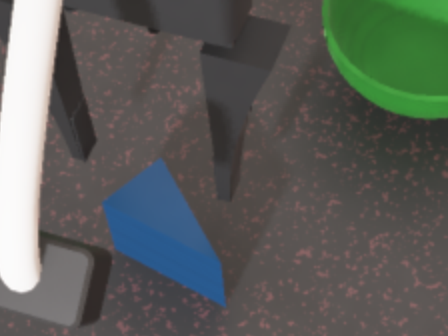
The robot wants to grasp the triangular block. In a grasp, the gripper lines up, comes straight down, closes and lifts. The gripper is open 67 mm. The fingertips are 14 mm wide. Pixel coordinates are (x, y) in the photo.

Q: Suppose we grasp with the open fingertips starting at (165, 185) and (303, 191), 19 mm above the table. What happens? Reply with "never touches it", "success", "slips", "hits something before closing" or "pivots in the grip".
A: hits something before closing
